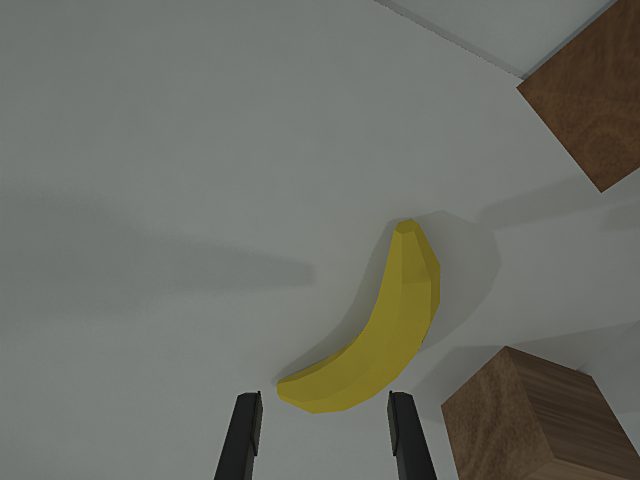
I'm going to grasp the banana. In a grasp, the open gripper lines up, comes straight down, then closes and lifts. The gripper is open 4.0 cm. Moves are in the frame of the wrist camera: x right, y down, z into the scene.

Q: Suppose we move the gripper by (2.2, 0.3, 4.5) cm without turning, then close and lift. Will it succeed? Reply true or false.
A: false
